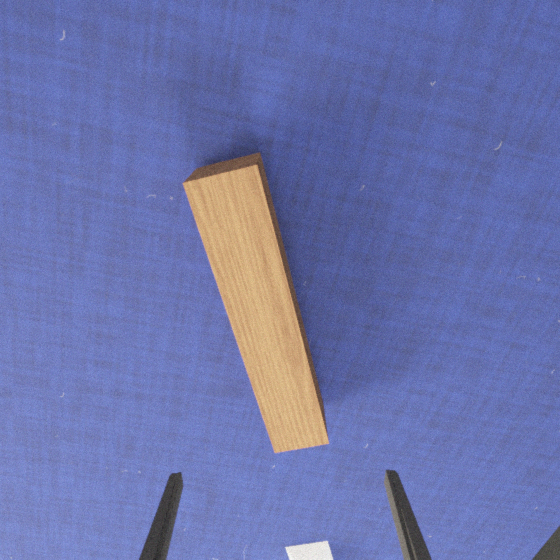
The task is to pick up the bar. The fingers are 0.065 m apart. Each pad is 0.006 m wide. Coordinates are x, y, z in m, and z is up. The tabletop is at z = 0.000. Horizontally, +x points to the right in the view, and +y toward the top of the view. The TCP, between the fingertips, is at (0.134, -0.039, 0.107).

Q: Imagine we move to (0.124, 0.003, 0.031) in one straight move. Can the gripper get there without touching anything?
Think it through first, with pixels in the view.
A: Path of the gripper's tip: (283, 477) to (258, 264)
Height above the table: 0.107 m to 0.031 m
Nothing is in the way.
Answer: Yes

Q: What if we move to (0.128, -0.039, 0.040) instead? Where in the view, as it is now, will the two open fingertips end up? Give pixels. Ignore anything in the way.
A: (200, 354) and (339, 352)

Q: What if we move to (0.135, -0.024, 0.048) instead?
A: (208, 338) and (358, 336)
